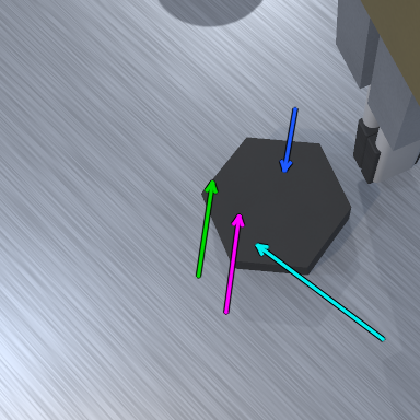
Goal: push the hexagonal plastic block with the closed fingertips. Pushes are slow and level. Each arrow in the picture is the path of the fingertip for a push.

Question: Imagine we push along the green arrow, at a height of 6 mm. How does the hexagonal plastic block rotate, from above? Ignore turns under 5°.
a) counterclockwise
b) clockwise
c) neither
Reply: b
